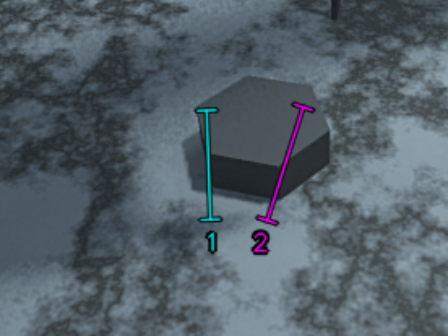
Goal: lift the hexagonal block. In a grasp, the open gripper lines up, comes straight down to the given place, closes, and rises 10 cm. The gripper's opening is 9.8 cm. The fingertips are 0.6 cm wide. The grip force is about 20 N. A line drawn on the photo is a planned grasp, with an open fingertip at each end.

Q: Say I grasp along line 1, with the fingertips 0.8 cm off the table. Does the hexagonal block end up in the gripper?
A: No.
